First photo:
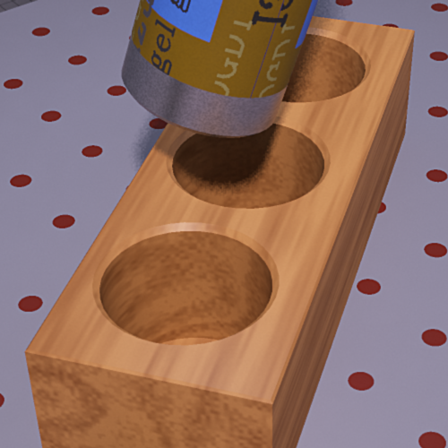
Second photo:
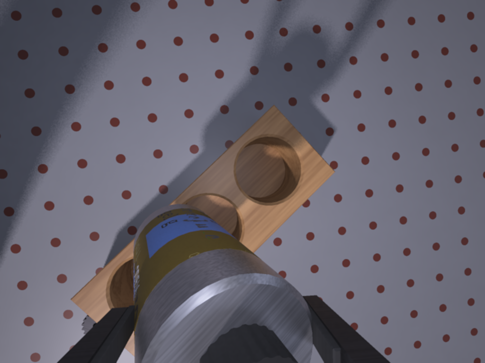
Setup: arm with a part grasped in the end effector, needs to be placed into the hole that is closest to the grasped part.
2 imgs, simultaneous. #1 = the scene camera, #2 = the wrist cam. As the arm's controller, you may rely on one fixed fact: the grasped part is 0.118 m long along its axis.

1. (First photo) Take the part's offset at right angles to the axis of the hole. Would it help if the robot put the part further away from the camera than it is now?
Yes
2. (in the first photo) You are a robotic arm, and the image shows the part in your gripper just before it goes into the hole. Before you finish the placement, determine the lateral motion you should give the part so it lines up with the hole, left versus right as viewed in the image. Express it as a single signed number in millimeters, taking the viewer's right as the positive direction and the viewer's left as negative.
+16.5 mm
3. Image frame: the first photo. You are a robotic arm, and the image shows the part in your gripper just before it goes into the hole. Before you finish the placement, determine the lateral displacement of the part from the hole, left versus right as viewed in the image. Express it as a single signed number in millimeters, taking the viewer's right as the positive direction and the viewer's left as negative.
-16.5 mm
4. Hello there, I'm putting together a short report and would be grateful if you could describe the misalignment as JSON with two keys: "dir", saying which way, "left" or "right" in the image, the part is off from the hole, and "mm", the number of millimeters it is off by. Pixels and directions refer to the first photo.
{"dir": "left", "mm": 16.5}
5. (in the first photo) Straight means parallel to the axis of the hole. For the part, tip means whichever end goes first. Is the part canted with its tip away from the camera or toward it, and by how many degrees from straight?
Tip toward the camera, 4°
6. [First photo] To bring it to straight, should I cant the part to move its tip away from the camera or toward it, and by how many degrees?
Tip away from the camera, 4°
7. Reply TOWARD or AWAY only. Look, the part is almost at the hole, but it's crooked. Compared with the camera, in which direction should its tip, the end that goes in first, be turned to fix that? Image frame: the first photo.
AWAY
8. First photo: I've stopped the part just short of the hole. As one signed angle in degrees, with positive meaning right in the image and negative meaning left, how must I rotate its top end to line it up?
-18°
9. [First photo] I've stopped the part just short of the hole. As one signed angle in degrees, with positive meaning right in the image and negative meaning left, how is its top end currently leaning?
18°
